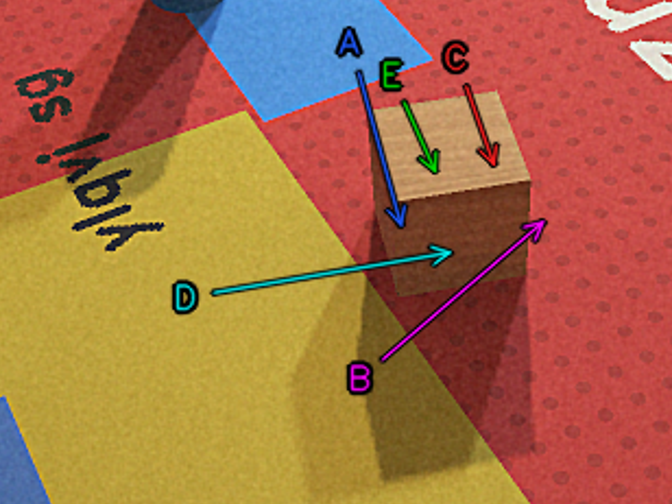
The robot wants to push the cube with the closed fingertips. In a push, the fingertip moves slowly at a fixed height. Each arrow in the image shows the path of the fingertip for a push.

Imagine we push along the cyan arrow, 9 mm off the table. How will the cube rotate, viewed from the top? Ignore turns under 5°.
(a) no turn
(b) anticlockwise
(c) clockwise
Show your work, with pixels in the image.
The push goes from (213, 292) to (449, 252).
In the image, it goes mostly right.
The center of mass is at (447, 193). Projected to the push's height, it's at (447, 214).
The push's line passes below the center of mass.
Pushing right, below the center of mass, turns it counterclockwise.
Answer: b
